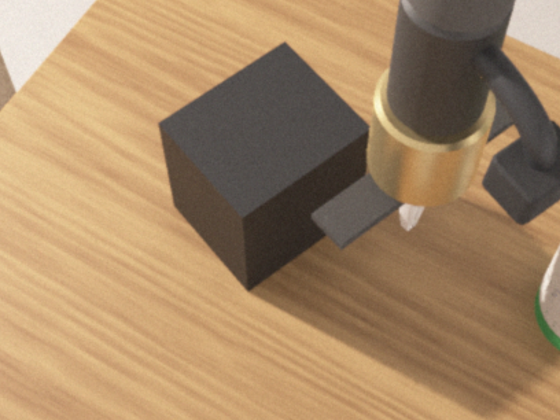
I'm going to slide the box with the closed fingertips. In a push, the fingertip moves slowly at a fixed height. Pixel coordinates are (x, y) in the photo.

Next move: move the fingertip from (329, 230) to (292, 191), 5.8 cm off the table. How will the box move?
It slides along with almost no turn.
